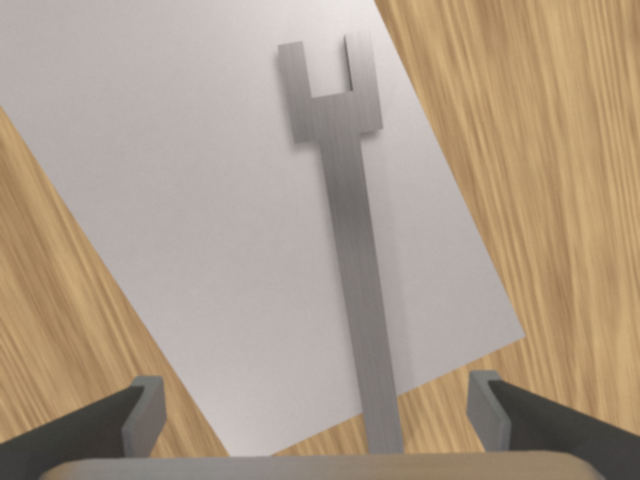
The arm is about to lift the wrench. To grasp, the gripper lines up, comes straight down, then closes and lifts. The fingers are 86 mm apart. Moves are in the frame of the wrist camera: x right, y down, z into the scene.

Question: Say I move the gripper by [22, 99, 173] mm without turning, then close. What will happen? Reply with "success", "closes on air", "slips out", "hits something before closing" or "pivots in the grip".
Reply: pivots in the grip

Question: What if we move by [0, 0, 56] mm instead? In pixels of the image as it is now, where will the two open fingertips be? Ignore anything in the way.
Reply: [209, 353] and [425, 350]

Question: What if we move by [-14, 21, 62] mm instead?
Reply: [179, 400] and [388, 396]

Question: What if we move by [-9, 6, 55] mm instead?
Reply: [187, 367] and [403, 364]
